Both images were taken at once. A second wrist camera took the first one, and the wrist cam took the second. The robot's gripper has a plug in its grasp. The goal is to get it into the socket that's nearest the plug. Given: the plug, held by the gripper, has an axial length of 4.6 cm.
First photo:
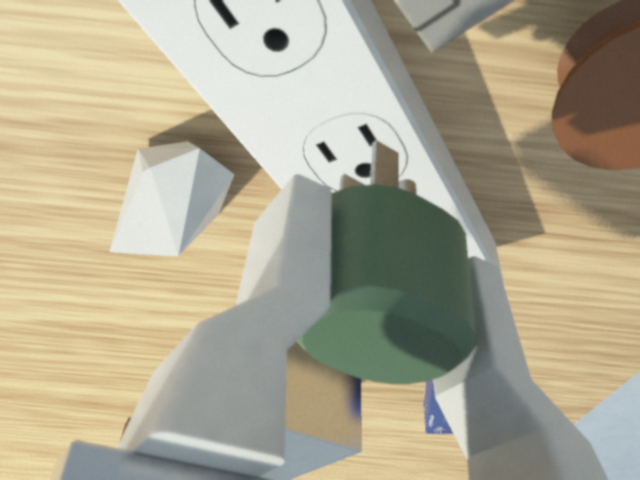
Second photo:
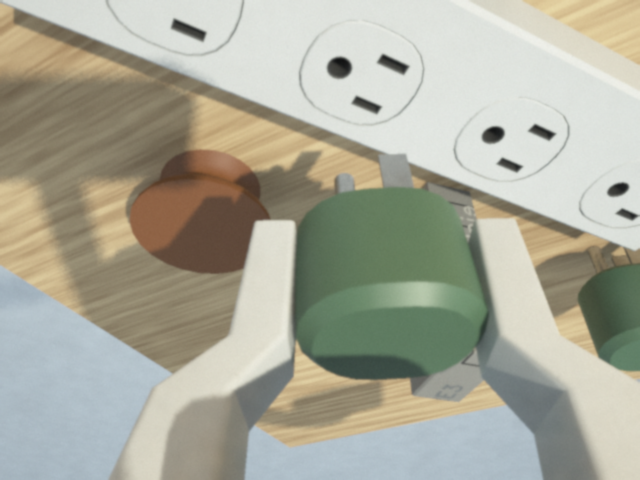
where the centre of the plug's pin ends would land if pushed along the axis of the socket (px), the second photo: (364, 125)
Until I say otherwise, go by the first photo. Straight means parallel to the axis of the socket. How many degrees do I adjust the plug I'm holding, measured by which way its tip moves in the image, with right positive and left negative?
-3°
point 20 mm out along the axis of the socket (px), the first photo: (355, 209)
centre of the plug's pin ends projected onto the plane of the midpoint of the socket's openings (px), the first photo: (384, 120)
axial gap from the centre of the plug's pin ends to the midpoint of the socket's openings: 2.00 cm
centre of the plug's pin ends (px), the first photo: (386, 173)
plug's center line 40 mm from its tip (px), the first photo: (382, 322)
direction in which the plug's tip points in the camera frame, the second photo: [-0.04, -0.73, 0.69]
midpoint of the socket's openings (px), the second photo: (361, 77)
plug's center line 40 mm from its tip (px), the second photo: (389, 318)
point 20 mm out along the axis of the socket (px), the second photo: (365, 129)
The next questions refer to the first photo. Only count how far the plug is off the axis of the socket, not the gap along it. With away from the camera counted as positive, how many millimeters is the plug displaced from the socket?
-12.2 mm
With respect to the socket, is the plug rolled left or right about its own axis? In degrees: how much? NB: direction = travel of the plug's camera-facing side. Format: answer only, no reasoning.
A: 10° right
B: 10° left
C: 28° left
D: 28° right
C
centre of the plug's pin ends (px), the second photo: (368, 178)
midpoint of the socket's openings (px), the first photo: (355, 156)
